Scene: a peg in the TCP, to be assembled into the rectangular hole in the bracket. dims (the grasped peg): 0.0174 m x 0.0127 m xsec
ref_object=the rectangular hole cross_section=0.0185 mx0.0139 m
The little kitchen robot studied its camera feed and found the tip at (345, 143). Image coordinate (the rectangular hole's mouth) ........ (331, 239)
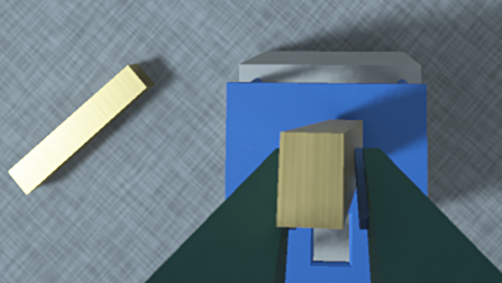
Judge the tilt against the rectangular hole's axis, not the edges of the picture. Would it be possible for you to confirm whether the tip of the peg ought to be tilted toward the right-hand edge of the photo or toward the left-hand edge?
It ought to be tilted toward the left-hand edge.
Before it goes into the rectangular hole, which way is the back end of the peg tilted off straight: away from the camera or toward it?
The back end is tilted 10.6° toward the camera.
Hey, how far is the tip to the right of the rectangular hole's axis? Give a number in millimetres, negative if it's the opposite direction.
3.3
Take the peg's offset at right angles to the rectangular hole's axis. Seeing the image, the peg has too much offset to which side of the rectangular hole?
The right
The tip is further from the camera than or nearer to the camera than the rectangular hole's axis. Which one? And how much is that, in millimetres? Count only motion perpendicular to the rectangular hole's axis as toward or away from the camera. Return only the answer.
37.5 mm nearer
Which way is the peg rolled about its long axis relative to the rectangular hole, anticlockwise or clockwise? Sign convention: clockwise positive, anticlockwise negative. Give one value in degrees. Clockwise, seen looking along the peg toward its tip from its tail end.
0.0
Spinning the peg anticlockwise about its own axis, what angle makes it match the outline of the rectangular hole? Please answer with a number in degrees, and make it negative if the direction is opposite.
0.0
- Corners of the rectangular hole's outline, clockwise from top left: (313, 214), (349, 214), (349, 264), (313, 263)
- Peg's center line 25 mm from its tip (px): (340, 149)
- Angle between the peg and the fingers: 36.3 degrees
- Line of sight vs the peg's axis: 5.8 degrees
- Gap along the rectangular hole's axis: 3.9 mm
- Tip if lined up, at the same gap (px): (330, 243)
